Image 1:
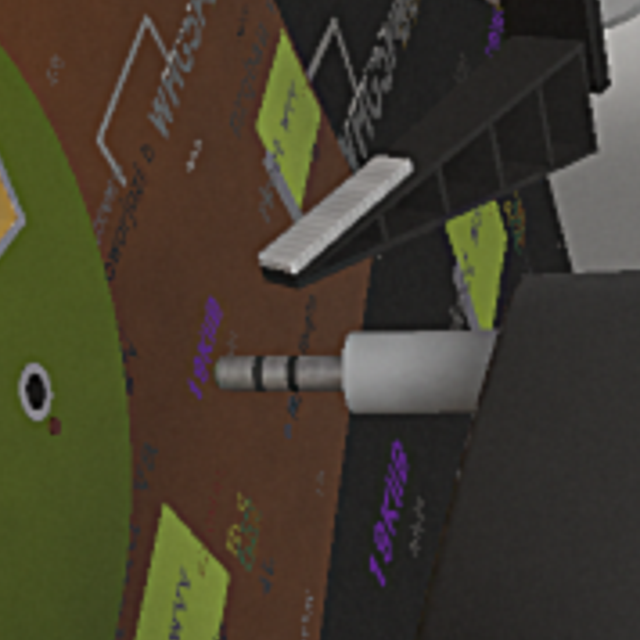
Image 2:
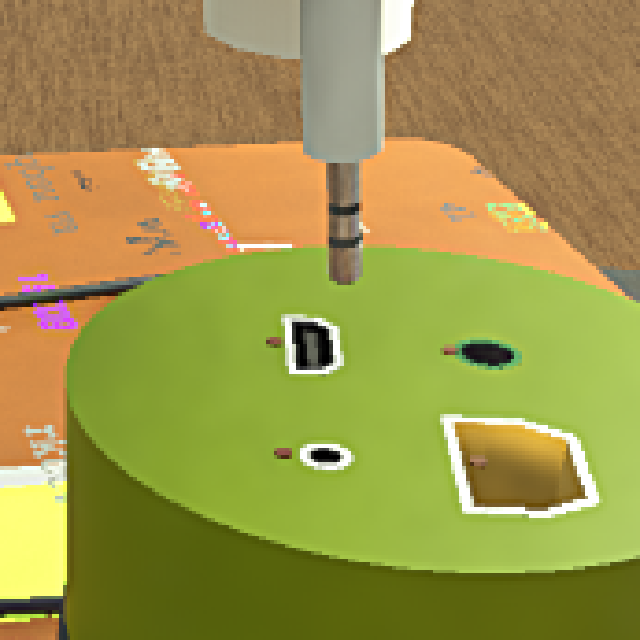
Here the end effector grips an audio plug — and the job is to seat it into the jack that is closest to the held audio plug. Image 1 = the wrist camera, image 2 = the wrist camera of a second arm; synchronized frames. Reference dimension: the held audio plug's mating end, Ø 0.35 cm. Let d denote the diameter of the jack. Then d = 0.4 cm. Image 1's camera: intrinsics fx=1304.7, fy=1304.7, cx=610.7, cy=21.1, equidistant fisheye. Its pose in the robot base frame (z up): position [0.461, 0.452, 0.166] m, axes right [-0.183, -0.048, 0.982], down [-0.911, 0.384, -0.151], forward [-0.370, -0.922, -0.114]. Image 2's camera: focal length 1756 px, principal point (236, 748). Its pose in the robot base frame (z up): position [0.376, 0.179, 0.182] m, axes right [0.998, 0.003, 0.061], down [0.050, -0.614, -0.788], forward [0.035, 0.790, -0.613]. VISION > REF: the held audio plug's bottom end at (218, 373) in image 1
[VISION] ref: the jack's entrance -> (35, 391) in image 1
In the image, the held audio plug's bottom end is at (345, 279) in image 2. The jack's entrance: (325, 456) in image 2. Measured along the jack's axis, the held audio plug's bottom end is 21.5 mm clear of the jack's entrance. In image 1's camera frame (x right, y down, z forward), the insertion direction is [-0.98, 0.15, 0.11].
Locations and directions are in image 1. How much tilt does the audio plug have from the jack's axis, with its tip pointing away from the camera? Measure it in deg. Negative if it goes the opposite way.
-5

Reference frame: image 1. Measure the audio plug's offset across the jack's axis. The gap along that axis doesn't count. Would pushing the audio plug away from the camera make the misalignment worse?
Yes

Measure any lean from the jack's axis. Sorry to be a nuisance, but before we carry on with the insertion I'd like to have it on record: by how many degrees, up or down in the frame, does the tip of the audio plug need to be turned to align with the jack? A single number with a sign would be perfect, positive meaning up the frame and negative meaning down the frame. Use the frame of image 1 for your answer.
-4°

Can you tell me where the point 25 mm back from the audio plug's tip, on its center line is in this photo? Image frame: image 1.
(464, 371)

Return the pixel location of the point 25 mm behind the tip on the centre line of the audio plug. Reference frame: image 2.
(341, 34)

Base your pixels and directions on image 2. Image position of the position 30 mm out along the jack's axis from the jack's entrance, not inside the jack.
(352, 195)

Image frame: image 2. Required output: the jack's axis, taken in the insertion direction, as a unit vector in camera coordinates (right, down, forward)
[-0.06, 0.79, 0.61]

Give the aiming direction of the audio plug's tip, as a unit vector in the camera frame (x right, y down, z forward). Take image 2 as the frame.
[0.05, 0.77, 0.64]

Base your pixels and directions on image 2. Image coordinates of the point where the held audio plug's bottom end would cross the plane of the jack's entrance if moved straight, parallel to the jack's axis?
(326, 462)

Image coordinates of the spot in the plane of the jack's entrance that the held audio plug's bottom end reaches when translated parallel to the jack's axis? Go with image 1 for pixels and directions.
(40, 384)
